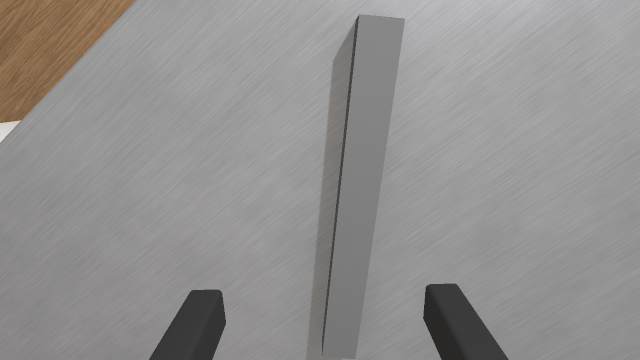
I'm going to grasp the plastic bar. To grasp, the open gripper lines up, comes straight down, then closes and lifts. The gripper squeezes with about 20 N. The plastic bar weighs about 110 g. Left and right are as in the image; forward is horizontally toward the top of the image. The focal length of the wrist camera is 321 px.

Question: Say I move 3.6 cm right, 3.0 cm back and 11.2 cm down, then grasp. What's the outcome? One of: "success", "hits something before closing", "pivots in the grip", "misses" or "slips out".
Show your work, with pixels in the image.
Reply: Open fingertips: [327, 232] and [420, 230]
Their height above the table: 2.9 cm
Way in: clear.
Between the pads: nothing. They close 1.0 cm short of it.
Answer: misses

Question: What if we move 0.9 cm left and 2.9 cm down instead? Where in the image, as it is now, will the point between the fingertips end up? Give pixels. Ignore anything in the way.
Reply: [300, 256]

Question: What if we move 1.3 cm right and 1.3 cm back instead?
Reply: [364, 339]

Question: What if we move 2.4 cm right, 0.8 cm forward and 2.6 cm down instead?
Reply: [386, 241]
